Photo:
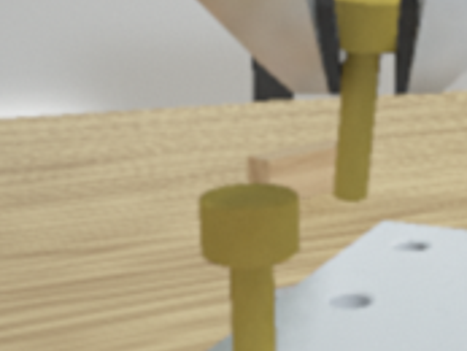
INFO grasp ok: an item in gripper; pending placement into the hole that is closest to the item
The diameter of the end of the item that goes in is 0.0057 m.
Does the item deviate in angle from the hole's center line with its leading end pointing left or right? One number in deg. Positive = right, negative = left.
-5

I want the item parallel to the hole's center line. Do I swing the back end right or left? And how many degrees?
5 deg left

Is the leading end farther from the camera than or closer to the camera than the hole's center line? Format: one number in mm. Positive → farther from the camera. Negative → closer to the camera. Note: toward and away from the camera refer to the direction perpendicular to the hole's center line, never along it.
-1.4

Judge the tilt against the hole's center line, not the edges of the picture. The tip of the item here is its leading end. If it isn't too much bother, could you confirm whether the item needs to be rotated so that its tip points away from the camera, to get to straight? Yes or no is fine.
No

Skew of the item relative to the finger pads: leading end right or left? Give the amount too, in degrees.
5 deg left

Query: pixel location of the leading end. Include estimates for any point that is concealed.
(350, 194)

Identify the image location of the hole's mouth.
(350, 299)

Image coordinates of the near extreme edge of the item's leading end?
(349, 202)

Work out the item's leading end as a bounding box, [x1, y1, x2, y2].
[332, 187, 367, 202]

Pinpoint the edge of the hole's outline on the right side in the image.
(372, 298)

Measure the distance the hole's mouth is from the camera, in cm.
12.9 cm
